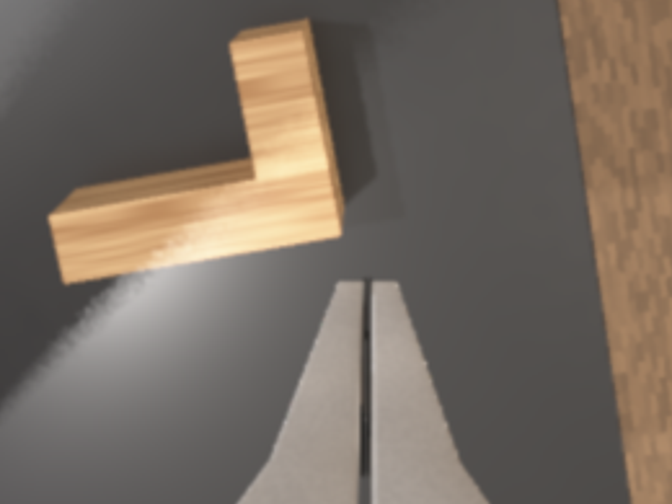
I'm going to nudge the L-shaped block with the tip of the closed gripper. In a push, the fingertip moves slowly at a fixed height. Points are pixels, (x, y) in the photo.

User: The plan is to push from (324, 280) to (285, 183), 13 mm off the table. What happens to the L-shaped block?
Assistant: It slides, and turns counterclockwise by about 15° (seen from above).
